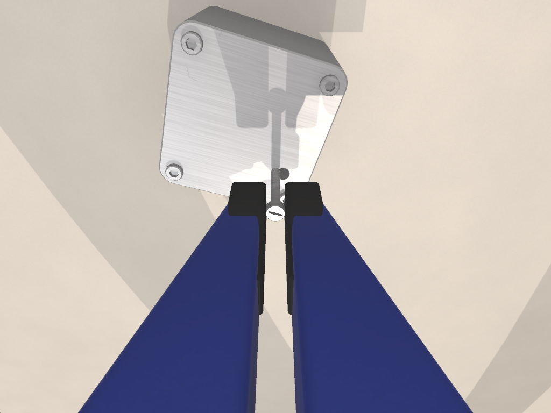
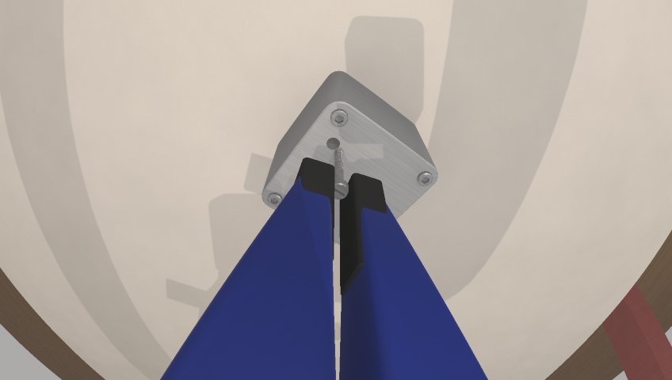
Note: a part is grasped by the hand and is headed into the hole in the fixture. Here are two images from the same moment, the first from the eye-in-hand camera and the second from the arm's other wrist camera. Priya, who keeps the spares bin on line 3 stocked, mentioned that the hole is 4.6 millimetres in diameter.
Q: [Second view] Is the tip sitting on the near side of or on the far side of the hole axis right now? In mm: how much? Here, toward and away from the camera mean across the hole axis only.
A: Far side, 2 mm

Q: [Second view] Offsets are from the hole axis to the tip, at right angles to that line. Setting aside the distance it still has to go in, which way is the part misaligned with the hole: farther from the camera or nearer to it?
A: Farther

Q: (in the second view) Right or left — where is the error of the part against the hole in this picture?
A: Right

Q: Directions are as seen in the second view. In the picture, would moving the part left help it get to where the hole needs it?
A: Yes
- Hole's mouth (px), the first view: (282, 173)
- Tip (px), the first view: (275, 171)
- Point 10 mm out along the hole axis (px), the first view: (283, 189)
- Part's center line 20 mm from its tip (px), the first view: (275, 205)
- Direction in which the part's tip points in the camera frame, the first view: [0.00, -0.58, 0.82]
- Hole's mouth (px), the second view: (333, 143)
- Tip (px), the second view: (338, 151)
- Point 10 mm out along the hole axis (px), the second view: (332, 158)
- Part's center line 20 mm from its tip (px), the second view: (338, 184)
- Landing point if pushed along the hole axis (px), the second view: (338, 149)
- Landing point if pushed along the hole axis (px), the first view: (275, 169)

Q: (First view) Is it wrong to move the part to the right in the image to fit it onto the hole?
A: No

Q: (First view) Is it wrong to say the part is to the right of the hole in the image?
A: Yes
